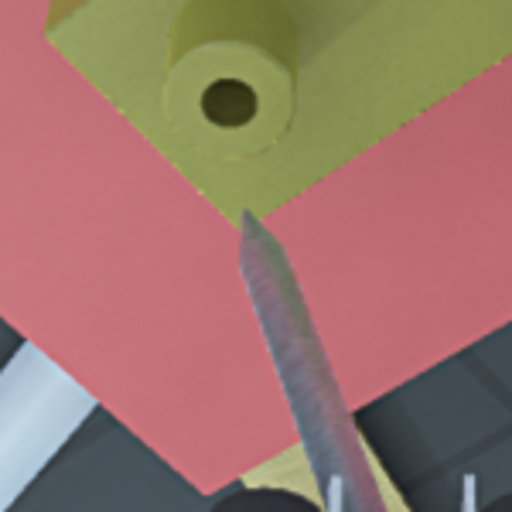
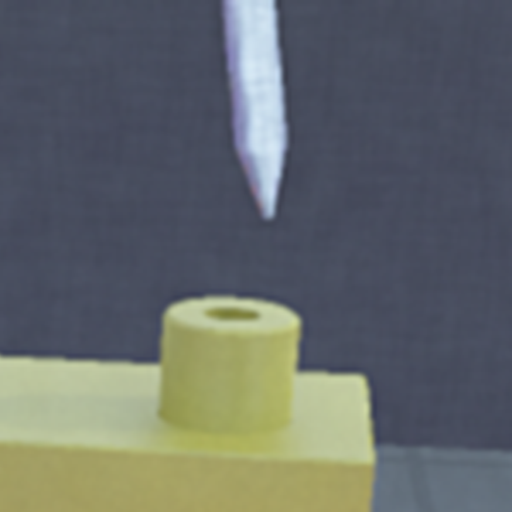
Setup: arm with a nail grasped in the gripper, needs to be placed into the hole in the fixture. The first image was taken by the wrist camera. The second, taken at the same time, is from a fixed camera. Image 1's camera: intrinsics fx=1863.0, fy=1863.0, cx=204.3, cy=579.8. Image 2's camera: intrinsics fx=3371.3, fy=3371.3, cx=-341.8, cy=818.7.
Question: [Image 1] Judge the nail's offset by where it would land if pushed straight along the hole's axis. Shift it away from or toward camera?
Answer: Toward

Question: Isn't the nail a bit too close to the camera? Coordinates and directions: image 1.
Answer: No

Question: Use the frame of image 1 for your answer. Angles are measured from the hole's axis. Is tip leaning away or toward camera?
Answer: toward
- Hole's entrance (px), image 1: [229, 103]
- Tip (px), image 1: [245, 211]
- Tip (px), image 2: [267, 217]
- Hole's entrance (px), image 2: [231, 314]
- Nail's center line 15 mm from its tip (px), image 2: [253, 57]
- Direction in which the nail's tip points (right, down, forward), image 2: [0.12, 0.98, 0.14]
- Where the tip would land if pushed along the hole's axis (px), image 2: [261, 300]
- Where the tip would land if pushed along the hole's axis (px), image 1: [248, 162]

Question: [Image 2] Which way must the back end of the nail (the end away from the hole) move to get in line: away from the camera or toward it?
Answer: Toward it

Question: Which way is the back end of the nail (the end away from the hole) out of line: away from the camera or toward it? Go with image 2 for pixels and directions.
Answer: Away from the camera
